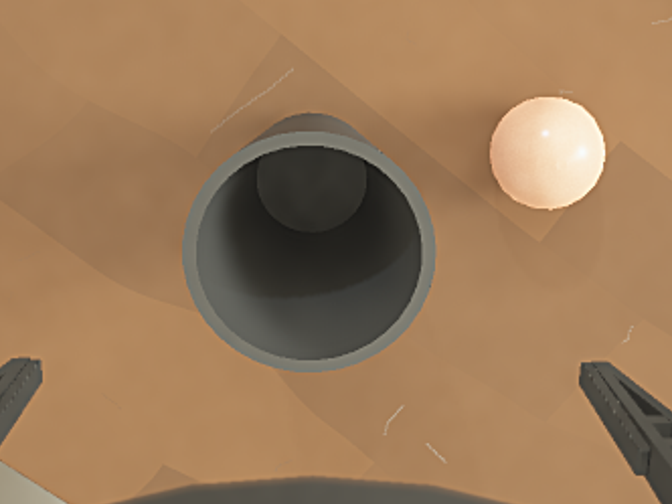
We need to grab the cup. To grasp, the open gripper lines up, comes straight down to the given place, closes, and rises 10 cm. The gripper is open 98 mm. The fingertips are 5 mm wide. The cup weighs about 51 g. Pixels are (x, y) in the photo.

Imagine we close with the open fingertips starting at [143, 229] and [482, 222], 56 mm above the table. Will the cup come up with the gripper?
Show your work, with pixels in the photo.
Way in: clear.
The fingers overlap it by 33 mm from their tips.
Width at the pads: 63 mm
Once gripped, the pads press on it about 10° from head-on.
Weight: about 51 g
Center of mass: [310, 209], 2 mm horizontally from the middle of where it's gripped
The pads can hold that.
Answer: Yes
